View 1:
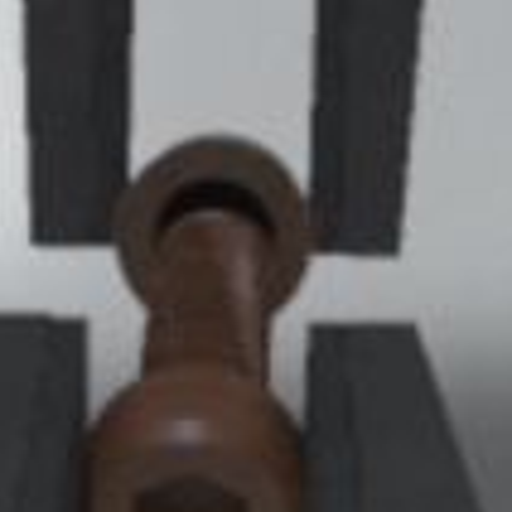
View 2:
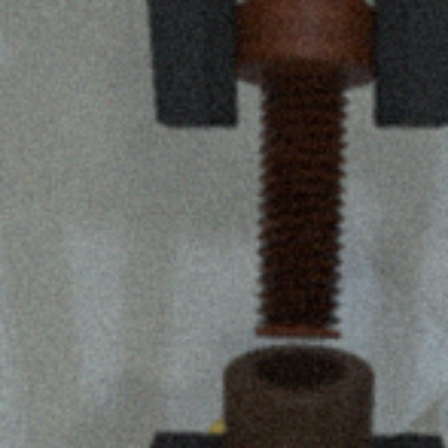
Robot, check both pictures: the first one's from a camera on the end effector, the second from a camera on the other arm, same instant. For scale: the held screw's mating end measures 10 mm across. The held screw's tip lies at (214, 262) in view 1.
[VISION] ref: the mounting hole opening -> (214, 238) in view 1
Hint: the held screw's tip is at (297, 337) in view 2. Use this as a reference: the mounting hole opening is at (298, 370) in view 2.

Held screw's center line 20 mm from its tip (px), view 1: (202, 392)
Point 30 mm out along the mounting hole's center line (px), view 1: (207, 267)
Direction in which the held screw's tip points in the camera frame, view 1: [0.02, -0.48, 0.88]
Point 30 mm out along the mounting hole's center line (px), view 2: (300, 94)
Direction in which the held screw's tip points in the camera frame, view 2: [-0.03, 1.00, 0.01]
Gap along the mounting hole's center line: 3.2 mm
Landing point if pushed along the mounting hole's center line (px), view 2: (297, 364)
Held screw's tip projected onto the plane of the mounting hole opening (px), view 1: (215, 259)
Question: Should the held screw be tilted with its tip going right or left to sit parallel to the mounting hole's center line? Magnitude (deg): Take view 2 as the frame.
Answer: Right, 1°
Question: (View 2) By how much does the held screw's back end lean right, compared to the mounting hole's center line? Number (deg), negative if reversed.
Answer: 1
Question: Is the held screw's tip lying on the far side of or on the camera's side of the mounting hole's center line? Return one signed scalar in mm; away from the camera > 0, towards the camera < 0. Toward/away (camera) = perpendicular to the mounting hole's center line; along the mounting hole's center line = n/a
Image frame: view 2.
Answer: 1.7
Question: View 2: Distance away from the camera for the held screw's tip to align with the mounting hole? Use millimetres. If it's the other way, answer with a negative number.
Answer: -1.7
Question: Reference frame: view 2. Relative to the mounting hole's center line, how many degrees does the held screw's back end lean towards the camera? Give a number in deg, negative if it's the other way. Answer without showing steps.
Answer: -24
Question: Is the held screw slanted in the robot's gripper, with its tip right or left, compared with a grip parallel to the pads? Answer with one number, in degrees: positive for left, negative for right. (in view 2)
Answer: 2
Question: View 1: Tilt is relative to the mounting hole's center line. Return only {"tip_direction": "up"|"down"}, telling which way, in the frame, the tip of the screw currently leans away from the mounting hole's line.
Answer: {"tip_direction": "up"}
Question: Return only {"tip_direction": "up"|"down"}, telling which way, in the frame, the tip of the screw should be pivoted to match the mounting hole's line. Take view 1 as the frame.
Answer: {"tip_direction": "down"}
